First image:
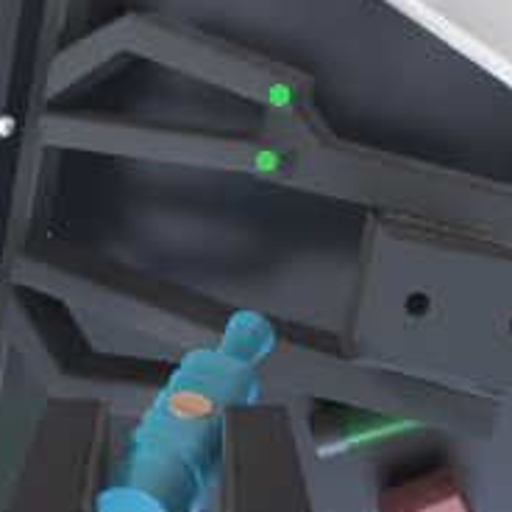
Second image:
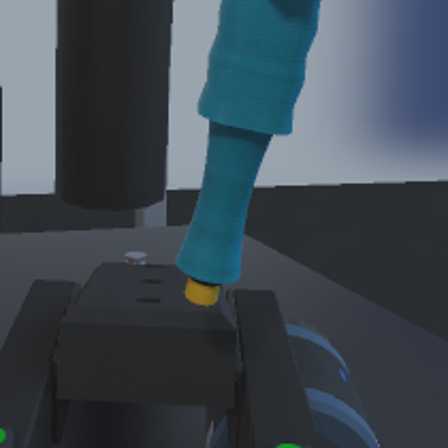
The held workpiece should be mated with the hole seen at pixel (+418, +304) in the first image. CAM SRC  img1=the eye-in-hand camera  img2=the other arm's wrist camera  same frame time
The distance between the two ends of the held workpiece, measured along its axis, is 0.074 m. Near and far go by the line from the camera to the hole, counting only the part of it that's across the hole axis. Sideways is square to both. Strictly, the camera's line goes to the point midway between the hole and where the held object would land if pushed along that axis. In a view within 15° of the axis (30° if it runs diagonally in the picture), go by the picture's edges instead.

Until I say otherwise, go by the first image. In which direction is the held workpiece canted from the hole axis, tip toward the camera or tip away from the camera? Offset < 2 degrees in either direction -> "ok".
ok

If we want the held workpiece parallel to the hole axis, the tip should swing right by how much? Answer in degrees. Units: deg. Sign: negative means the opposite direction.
-19

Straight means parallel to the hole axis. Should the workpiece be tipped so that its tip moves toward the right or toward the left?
Its tip should move toward the left.
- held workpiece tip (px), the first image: (255, 323)
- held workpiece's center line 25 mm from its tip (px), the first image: (222, 377)
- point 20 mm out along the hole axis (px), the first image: (438, 333)
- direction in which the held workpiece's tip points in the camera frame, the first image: [0.34, -0.24, 0.91]
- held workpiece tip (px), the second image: (200, 297)
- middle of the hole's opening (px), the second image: (147, 300)
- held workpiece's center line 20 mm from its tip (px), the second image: (229, 174)
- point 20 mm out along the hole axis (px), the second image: (151, 195)
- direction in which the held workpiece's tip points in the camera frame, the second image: [-0.20, 0.95, 0.23]
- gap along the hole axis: 7 mm
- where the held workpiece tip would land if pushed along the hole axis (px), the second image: (198, 343)
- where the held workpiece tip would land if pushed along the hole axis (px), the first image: (254, 314)

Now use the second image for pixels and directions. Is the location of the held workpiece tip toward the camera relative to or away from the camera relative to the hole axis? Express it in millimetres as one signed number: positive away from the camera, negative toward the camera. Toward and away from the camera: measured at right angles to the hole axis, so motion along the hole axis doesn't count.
-33

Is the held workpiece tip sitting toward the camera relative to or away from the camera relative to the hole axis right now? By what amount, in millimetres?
33 mm toward
